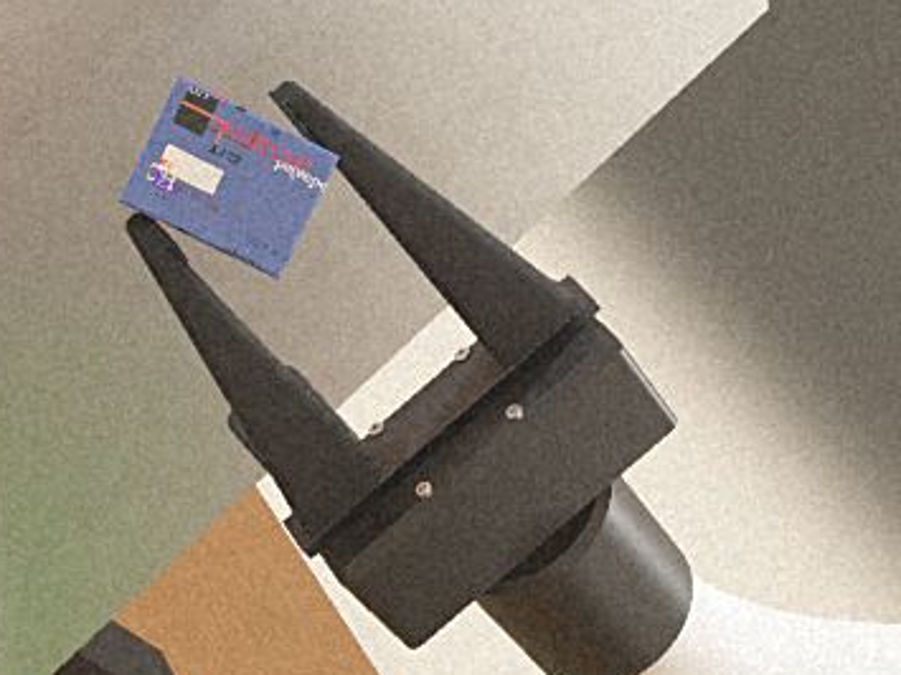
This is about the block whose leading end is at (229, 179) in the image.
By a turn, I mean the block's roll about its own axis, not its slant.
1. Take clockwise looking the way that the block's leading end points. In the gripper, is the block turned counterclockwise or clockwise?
Clockwise
